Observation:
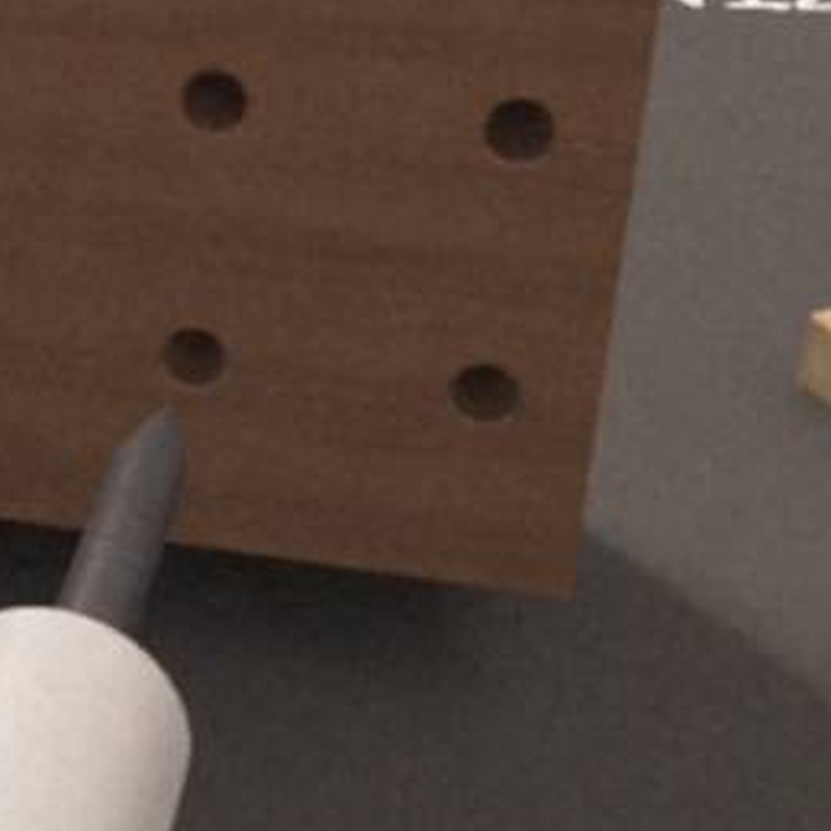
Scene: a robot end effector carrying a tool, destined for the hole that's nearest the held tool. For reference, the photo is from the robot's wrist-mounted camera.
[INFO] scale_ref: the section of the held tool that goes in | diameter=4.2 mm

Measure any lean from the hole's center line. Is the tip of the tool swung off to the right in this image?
Yes.
